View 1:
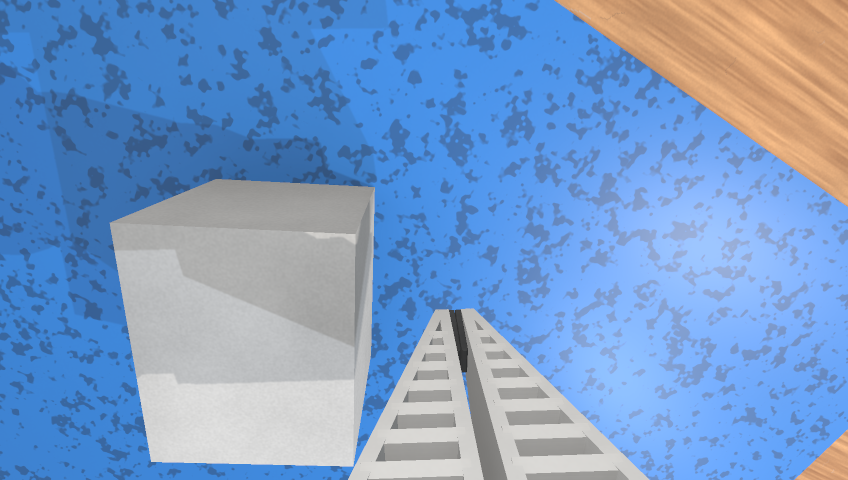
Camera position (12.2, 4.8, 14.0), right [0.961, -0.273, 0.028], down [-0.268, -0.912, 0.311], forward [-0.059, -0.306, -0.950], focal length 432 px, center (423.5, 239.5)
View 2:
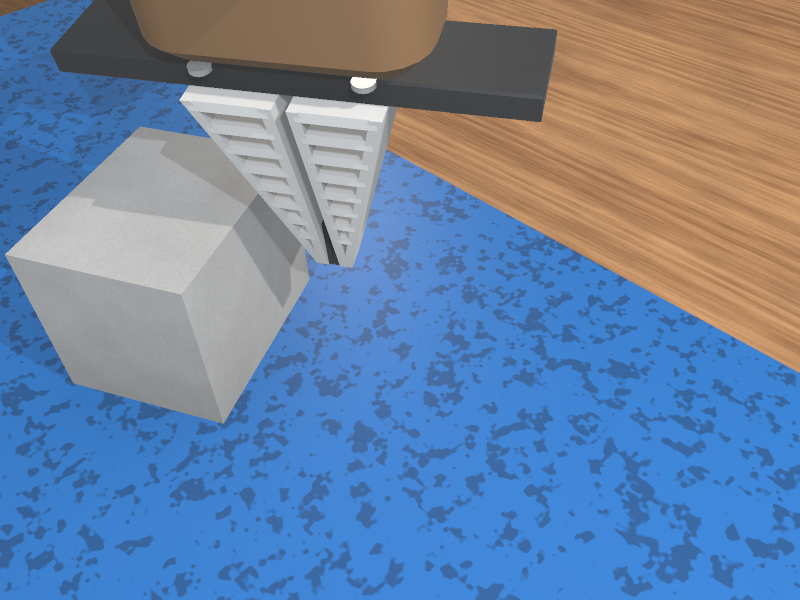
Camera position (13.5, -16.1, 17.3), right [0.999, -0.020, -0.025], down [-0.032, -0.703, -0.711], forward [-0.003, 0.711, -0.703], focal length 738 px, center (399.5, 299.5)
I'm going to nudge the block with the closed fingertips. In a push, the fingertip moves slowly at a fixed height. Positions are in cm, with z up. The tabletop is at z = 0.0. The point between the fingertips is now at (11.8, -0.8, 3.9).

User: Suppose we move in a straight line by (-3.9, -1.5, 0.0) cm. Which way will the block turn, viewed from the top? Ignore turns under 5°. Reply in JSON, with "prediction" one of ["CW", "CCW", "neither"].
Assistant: {"prediction": "CW"}
